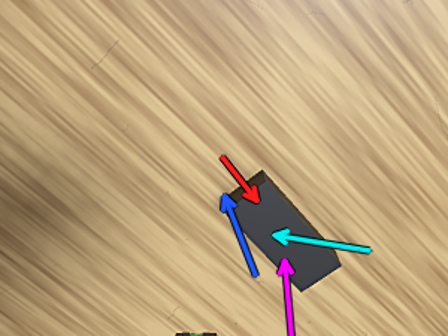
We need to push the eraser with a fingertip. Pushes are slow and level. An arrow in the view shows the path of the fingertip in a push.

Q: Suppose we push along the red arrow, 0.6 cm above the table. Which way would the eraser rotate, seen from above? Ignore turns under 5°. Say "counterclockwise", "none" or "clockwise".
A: none
